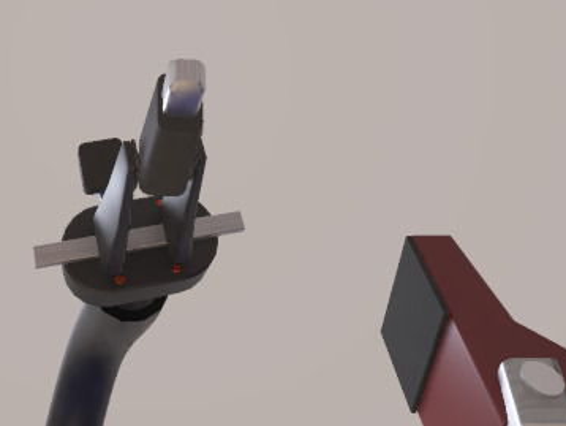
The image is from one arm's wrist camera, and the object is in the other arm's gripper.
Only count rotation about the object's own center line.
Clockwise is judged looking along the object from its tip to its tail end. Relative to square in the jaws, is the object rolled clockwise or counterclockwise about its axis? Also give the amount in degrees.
clockwise, 12°
